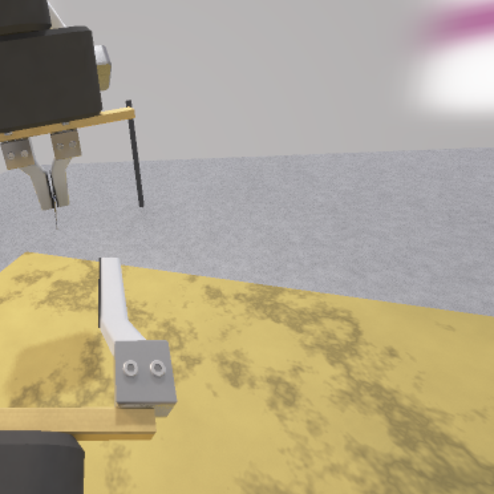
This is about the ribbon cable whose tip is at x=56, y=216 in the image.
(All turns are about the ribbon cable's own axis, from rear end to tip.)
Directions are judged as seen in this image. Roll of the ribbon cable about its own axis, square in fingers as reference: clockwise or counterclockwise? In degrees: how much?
clockwise, 8°
